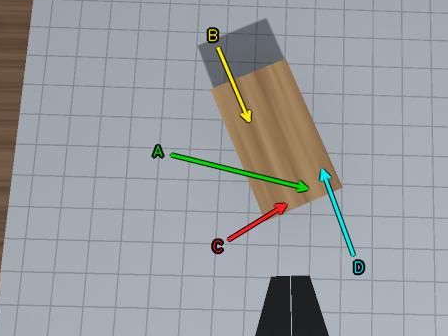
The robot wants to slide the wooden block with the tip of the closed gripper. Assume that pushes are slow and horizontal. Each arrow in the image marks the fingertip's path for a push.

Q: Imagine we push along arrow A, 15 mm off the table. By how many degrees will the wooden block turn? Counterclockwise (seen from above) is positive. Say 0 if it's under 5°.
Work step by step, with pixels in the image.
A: The push goes from (171, 155) to (306, 188).
In the image, it goes mostly right.
The center of mass is at (276, 140).
The push's line passes below the center of mass.
Pushing right, below the center of mass, turns it counterclockwise.
Answer: 34
